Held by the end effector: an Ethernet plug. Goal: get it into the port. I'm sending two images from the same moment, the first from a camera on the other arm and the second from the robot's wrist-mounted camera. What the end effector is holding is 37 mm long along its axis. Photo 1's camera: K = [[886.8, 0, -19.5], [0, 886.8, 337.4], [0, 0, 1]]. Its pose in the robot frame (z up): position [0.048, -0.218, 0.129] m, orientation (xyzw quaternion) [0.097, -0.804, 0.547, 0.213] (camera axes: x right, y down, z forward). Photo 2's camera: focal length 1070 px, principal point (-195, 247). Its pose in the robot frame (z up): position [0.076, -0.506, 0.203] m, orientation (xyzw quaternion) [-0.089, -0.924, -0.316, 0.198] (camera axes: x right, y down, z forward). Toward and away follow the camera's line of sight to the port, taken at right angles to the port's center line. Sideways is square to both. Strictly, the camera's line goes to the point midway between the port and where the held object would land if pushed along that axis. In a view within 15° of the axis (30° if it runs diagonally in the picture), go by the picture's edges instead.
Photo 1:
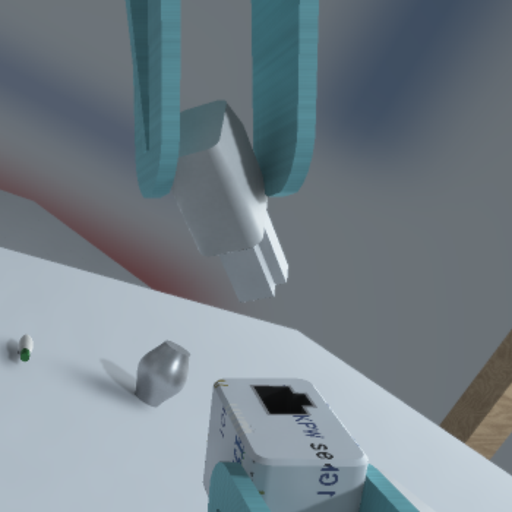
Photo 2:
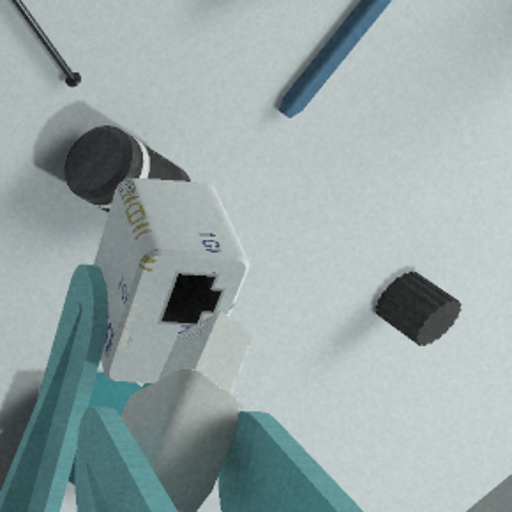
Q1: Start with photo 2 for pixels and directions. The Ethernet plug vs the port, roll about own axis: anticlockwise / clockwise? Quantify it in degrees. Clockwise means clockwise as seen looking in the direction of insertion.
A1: clockwise, 21°
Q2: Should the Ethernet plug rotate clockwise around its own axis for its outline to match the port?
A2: no
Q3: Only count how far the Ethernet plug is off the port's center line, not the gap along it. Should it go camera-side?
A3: No.
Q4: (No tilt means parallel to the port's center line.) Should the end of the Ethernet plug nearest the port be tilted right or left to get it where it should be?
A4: left
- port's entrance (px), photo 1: (279, 399)
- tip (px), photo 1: (259, 280)
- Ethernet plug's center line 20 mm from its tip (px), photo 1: (226, 202)
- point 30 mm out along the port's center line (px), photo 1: (299, 252)
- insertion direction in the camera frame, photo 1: [0.00, 0.92, 0.38]
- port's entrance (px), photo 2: (187, 299)
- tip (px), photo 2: (215, 333)
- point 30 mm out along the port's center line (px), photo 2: (231, 415)
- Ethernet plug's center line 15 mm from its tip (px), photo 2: (185, 401)
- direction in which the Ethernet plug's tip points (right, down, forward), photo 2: [0.51, -0.69, 0.51]
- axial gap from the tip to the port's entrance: 21.1 mm
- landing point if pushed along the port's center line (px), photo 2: (184, 255)
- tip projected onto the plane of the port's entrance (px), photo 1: (247, 377)
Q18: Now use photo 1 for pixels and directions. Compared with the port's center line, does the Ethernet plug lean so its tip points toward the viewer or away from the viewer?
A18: away
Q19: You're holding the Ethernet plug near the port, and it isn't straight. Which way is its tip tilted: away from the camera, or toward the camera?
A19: away
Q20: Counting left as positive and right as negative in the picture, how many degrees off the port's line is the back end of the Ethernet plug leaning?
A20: 21°
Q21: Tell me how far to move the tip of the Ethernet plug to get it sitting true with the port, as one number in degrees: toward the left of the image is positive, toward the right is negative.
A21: 21°
